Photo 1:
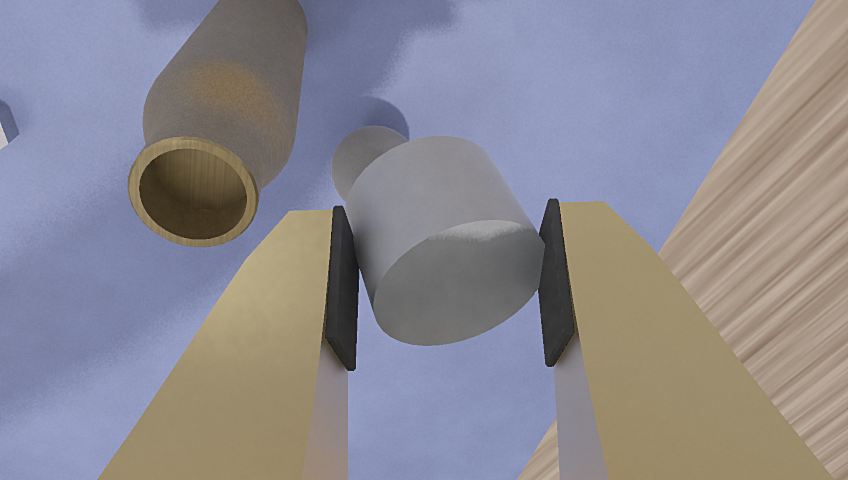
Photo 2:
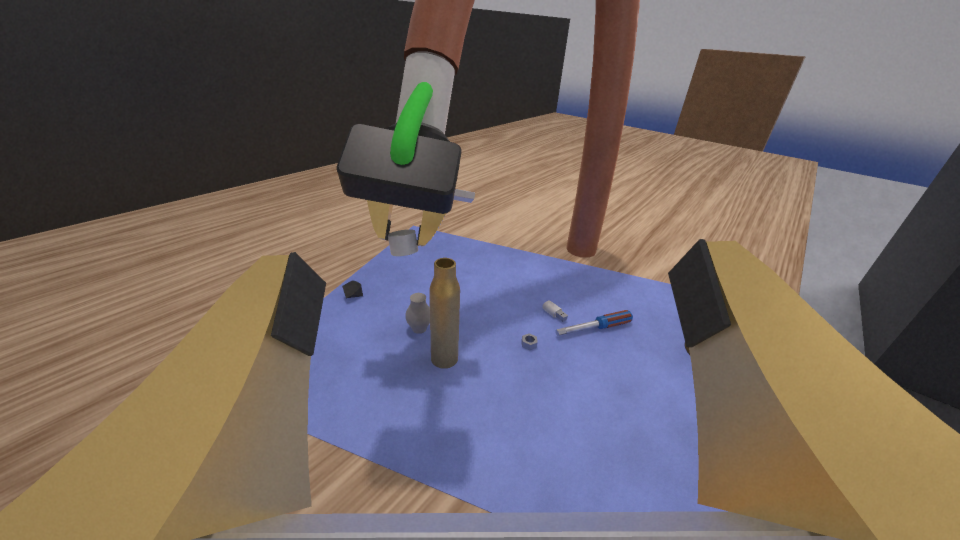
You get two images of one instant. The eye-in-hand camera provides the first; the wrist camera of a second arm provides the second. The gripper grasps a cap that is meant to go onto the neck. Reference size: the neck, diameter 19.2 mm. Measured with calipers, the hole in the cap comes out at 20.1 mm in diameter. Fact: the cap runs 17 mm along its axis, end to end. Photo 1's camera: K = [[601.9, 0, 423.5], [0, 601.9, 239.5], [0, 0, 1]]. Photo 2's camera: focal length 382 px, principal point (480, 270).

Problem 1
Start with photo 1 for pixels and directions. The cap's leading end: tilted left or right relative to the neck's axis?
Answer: Left
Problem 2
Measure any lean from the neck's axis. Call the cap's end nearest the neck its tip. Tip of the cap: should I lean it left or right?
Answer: Right.
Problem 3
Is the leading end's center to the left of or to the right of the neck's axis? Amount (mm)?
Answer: Right, 33.7 mm
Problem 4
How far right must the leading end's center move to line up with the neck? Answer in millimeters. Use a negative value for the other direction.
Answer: -33.7
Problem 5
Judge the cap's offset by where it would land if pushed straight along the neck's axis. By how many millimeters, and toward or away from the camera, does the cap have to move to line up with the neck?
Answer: 6.9 mm away from the camera.
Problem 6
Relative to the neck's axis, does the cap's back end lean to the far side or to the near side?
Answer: Far side
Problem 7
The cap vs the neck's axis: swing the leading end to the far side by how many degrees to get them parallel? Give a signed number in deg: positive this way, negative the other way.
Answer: 12
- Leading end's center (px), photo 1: (423, 201)
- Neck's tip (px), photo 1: (193, 196)
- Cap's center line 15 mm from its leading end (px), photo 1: (457, 276)
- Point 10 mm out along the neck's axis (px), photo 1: (180, 229)
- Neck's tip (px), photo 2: (445, 263)
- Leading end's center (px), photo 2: (404, 252)
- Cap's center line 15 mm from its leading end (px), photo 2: (401, 235)
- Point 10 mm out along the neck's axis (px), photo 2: (445, 253)
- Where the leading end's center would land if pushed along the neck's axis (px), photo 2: (405, 261)
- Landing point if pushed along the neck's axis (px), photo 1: (415, 173)
